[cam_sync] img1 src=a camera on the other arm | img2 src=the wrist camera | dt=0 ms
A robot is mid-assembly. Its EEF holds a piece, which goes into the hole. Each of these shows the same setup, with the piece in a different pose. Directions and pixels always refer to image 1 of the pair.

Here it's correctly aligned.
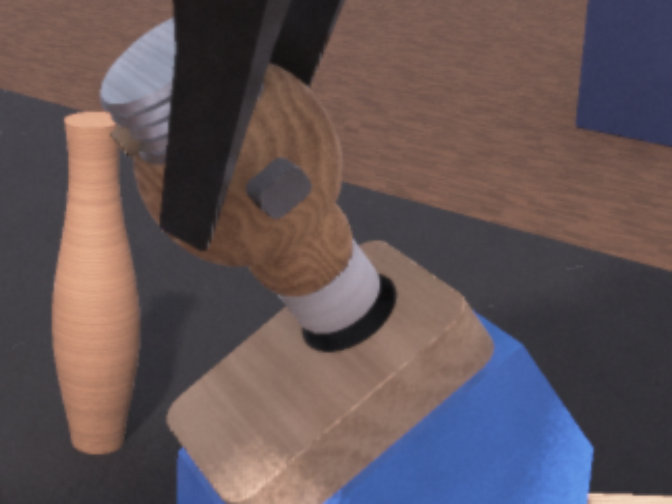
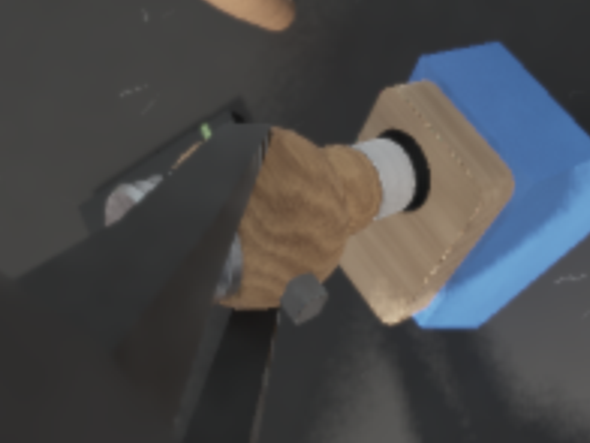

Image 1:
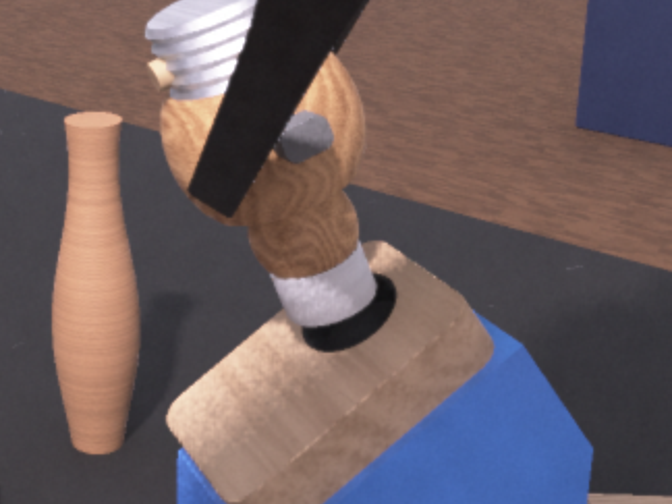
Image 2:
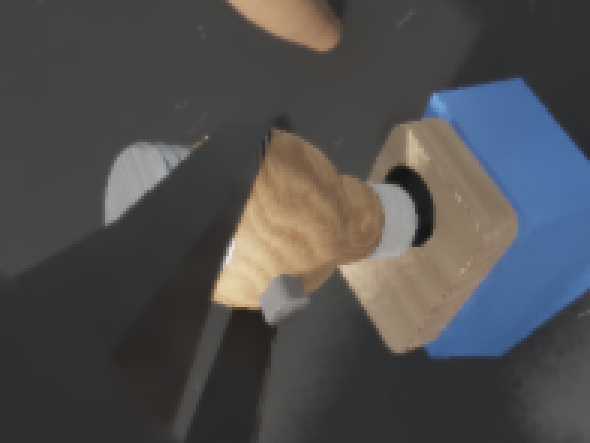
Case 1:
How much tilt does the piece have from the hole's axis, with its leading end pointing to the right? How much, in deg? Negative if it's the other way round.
-13
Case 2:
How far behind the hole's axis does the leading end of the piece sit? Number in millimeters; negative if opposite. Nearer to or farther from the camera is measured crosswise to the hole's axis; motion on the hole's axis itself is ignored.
-2
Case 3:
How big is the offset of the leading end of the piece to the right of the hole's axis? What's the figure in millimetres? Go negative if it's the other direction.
-1

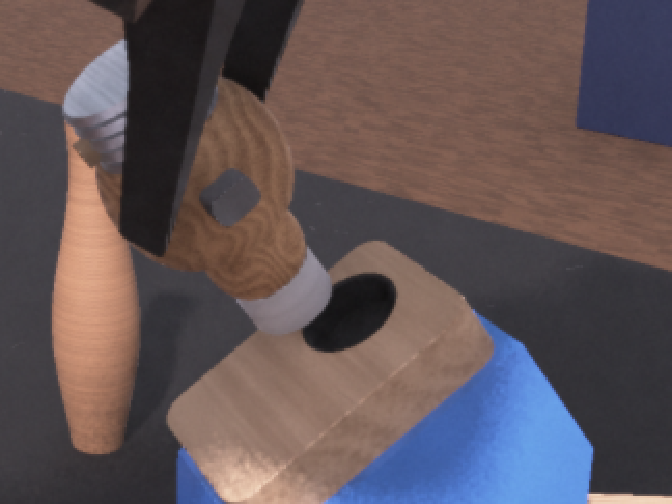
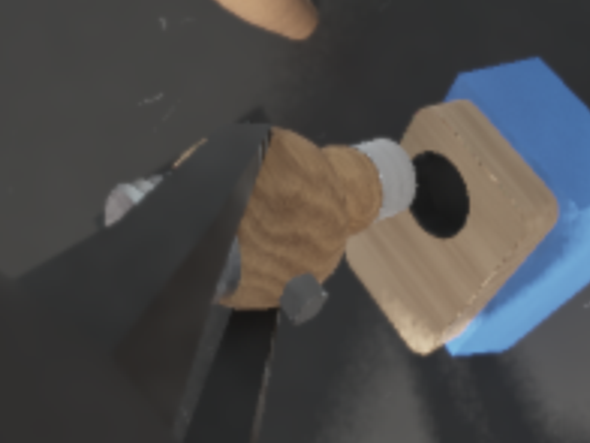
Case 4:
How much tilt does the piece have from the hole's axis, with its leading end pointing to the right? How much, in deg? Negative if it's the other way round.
0
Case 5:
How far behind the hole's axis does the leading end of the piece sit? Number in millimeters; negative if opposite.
12
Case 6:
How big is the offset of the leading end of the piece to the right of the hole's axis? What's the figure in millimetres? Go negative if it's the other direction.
-8

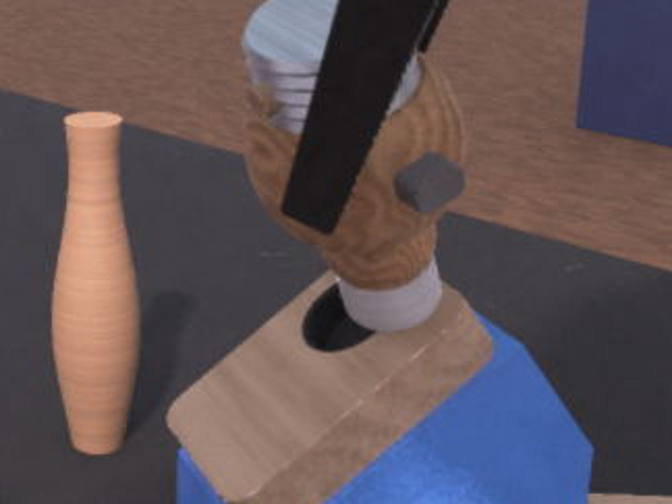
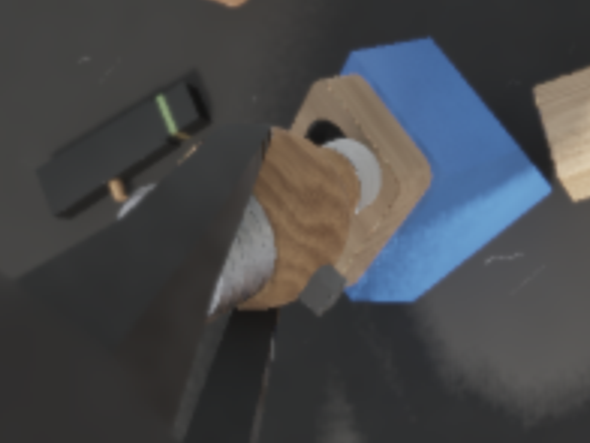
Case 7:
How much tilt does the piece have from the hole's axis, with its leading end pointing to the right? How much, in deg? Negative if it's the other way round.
-15
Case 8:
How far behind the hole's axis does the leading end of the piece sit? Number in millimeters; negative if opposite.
-9
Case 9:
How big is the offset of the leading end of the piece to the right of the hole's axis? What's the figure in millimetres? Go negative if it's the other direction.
9

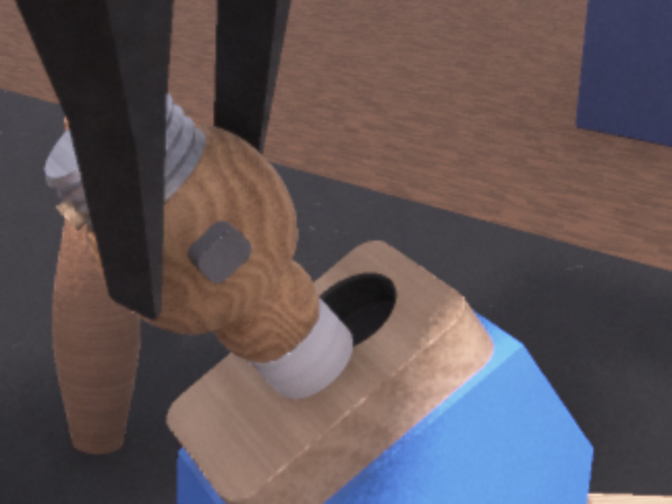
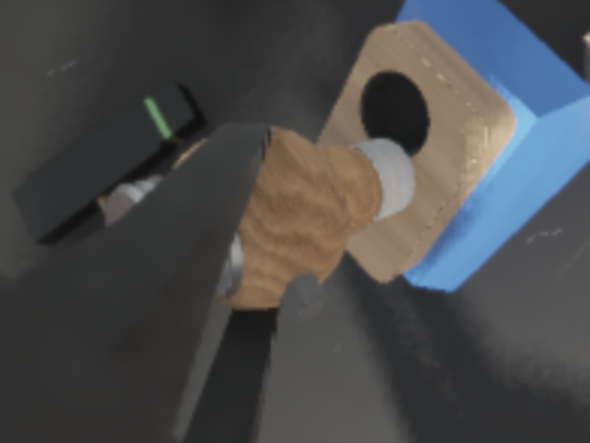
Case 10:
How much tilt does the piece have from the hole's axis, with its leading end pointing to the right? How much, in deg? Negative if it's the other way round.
4
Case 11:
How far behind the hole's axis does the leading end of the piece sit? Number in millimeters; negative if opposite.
-9
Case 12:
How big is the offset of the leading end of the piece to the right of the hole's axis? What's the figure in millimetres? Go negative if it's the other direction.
-12
